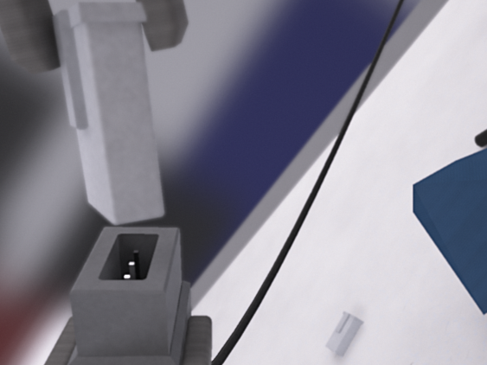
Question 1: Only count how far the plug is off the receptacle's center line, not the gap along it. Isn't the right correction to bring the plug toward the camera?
No
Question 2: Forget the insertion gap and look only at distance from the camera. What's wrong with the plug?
Too close to the camera.
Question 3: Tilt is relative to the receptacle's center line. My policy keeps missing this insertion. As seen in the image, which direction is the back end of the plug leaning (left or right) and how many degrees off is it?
Left, 3 degrees
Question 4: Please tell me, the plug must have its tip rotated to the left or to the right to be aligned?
To the left.
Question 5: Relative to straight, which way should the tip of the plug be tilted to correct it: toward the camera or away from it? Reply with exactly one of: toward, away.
away
